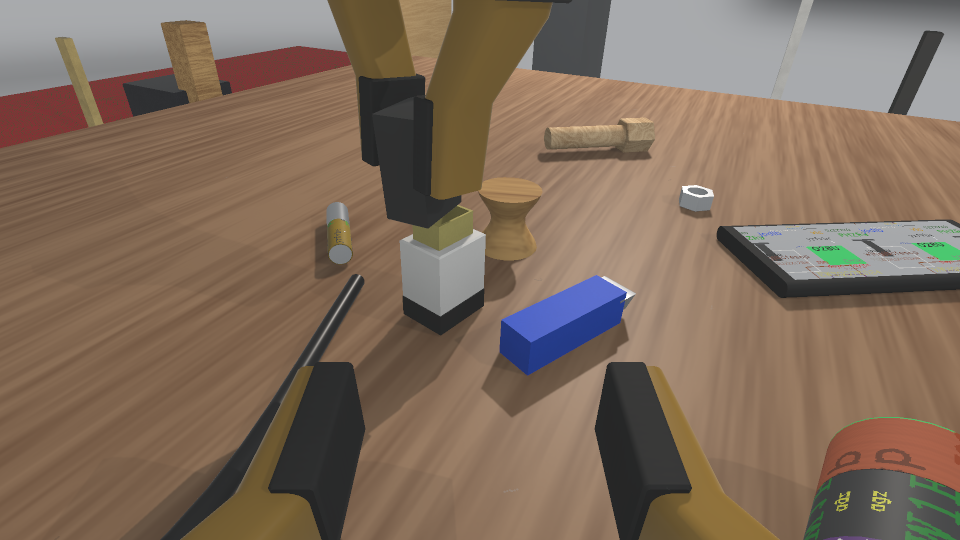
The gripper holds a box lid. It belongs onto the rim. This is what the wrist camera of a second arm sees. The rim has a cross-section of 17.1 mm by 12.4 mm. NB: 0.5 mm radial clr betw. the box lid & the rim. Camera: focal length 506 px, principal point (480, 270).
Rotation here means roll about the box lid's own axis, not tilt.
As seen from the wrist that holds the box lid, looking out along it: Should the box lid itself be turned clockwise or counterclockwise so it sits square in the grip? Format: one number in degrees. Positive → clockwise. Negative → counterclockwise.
20
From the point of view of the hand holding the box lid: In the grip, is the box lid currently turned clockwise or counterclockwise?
Counterclockwise
